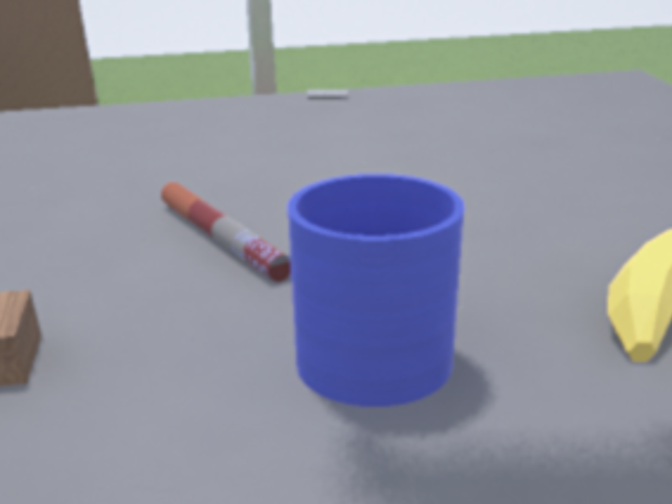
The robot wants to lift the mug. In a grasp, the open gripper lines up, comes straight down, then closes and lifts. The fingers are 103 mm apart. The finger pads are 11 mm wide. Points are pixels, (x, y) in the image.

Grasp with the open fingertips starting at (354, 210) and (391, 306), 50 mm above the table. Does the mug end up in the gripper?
Yes.
